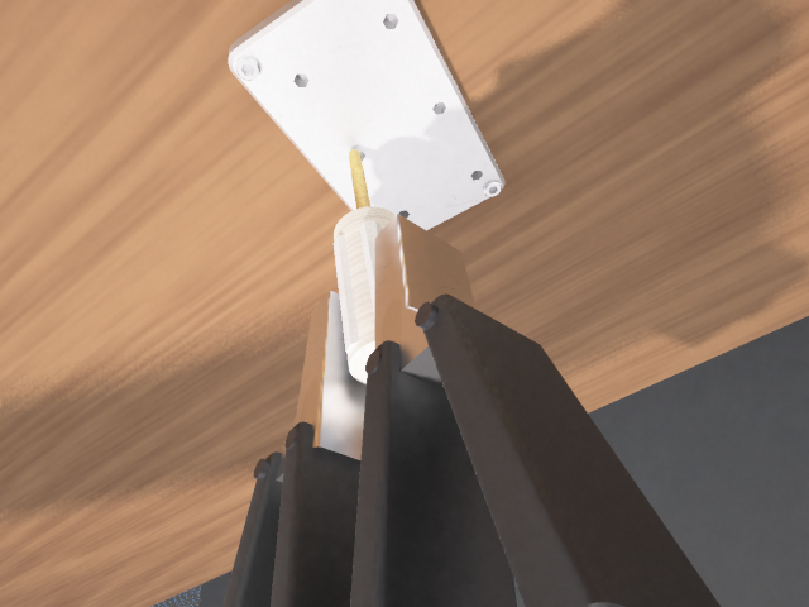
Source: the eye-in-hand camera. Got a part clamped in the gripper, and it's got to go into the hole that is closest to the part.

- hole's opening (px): [358, 156]
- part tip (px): [354, 154]
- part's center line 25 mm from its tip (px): [362, 200]
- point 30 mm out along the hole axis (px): [369, 212]
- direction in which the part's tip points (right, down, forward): [-0.16, -0.75, 0.64]
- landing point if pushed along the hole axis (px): [353, 148]
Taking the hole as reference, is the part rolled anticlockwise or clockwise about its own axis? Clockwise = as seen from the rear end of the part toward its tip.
anticlockwise
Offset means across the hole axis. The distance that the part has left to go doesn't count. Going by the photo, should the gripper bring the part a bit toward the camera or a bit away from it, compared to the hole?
A bit away from the camera, 3.3 mm.
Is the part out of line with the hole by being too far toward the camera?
Yes
